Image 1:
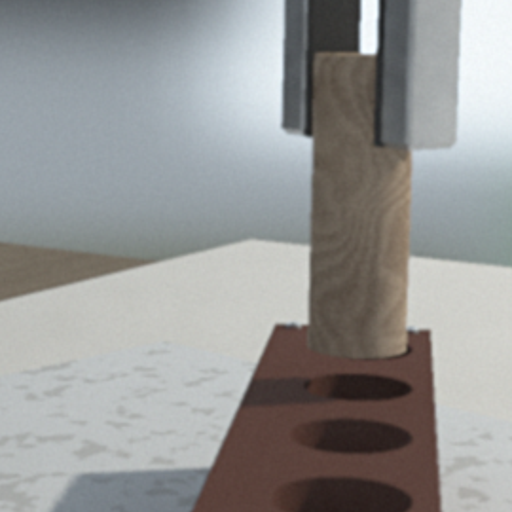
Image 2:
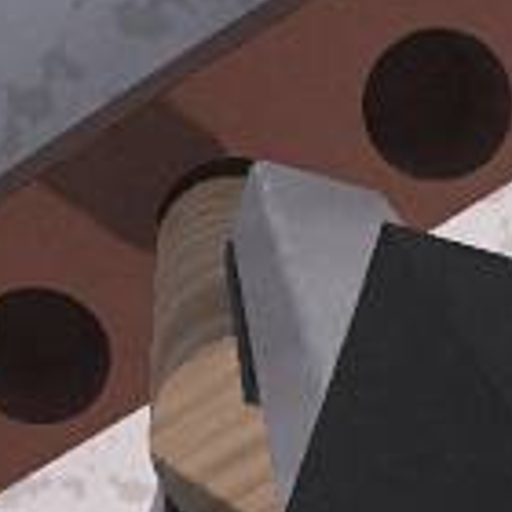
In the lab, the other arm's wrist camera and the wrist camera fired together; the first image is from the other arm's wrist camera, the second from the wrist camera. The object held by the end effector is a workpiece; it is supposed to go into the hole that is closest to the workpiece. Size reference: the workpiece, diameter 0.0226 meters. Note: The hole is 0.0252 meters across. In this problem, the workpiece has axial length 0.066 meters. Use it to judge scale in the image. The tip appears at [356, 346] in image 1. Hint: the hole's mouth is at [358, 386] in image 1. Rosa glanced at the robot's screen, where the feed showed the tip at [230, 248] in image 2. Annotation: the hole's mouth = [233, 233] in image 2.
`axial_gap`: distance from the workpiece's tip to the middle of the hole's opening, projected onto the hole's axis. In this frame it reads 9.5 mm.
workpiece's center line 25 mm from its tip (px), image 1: [359, 238]
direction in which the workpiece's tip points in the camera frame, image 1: [-0.02, 0.99, 0.13]
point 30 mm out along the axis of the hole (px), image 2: [244, 291]
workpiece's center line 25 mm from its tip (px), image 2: [240, 300]
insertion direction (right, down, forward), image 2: [0.00, -0.35, 0.94]
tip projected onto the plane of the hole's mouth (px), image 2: [228, 232]
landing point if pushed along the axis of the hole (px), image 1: [355, 387]
